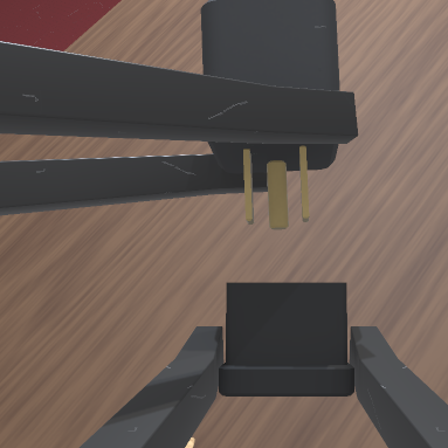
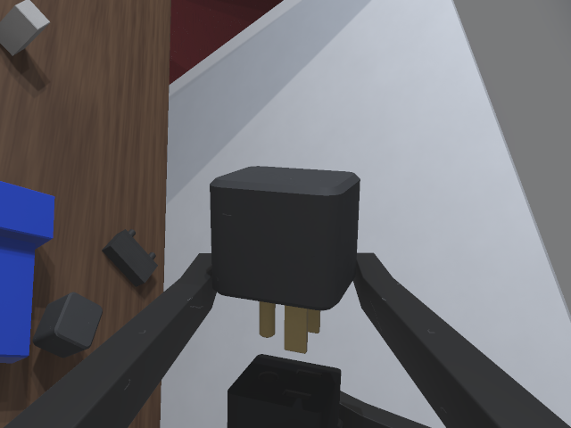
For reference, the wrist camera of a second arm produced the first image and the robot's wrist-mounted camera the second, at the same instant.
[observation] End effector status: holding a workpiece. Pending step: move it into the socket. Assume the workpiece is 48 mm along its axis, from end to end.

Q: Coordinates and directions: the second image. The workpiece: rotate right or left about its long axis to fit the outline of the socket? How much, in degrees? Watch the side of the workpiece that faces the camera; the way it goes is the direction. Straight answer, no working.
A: right, 0.8°
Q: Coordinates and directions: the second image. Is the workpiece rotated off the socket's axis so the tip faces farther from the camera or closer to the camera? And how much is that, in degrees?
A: farther, 2.3°
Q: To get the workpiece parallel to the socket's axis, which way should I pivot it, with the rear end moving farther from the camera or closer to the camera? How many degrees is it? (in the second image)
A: farther, 2.3°
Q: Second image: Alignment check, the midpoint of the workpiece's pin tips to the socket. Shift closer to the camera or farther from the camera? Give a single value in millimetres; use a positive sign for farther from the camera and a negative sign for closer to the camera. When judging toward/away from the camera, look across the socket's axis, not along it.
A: 1.8
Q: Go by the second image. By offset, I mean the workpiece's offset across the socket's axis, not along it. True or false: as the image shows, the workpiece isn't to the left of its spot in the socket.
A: False
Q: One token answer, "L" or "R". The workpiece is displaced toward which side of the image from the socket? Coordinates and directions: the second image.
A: L
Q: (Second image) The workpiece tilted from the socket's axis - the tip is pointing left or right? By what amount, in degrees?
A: right, 1.0°
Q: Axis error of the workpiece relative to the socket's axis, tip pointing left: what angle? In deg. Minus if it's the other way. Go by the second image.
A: -1.0
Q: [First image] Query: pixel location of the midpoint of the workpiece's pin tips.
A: (278, 224)
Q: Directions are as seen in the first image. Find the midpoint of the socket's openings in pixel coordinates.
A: (286, 286)
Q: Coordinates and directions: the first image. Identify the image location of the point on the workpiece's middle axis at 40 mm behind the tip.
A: (271, 59)
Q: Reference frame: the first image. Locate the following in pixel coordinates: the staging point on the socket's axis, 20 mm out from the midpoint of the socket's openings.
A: (286, 201)
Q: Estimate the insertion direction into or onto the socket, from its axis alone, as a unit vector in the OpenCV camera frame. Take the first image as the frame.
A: [0.00, 1.00, -0.07]
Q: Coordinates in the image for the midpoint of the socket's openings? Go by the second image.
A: (286, 380)
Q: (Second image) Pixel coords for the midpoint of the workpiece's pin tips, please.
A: (285, 338)
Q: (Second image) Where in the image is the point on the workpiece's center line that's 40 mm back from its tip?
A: (287, 204)
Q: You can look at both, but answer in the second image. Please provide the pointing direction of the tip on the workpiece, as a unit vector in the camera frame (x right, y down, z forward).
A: [-0.01, 0.97, 0.24]
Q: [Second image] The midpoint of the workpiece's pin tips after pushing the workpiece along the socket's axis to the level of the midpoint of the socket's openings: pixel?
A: (284, 383)
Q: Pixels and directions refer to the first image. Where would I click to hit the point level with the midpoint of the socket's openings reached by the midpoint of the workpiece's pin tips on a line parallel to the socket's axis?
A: (278, 286)
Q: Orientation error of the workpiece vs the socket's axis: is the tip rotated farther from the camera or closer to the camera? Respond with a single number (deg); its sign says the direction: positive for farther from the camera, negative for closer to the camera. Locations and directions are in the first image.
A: -0.2
